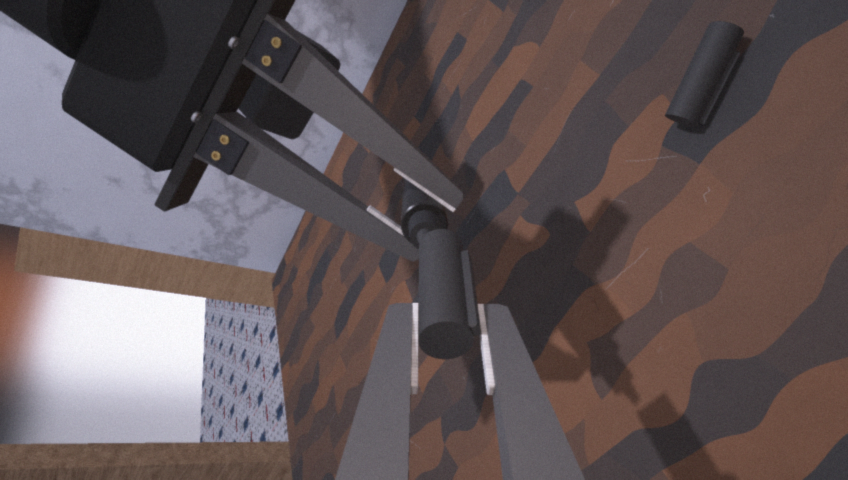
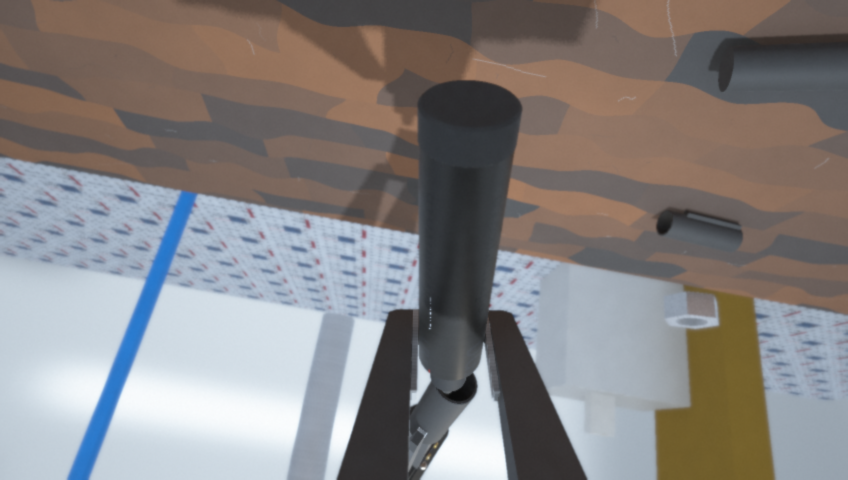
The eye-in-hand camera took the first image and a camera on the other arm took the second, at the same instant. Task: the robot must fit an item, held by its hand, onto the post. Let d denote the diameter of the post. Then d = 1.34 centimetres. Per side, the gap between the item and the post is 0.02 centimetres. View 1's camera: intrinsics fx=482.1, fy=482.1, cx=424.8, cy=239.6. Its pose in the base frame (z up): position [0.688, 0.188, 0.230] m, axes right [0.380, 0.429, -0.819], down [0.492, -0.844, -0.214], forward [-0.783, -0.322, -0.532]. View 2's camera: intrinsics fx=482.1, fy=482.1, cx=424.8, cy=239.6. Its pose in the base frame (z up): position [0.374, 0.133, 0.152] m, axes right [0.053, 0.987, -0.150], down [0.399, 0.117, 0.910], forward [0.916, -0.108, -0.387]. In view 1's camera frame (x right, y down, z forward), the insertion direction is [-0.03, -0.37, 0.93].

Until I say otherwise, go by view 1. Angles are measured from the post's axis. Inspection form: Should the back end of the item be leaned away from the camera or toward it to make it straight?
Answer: The back end should be leaned 14° toward the camera.

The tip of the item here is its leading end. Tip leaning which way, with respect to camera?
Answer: Toward the camera.

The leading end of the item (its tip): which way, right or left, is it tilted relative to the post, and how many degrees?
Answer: Right, 3°

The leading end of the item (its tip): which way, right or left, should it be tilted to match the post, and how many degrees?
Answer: Left, 3°

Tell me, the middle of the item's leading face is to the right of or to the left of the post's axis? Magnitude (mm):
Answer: right, 5.6 mm

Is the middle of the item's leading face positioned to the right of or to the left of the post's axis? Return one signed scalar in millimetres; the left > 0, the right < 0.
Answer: -5.6

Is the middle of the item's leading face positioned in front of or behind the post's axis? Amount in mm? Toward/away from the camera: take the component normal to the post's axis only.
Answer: 0.0 mm
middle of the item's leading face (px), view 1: [440, 246]
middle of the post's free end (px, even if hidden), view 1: [425, 244]
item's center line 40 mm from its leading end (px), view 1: [444, 325]
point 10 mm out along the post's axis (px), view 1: [426, 255]
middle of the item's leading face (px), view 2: [456, 382]
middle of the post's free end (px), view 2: [446, 388]
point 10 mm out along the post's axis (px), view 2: [445, 402]
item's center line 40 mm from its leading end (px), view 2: [430, 419]
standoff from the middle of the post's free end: 3.4 mm
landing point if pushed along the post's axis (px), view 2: [456, 377]
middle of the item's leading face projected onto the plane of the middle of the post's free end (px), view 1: [440, 243]

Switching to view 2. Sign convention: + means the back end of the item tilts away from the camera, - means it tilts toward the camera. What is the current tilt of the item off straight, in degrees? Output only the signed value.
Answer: +6

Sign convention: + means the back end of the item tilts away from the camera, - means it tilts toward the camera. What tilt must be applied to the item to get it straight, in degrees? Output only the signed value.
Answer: -6
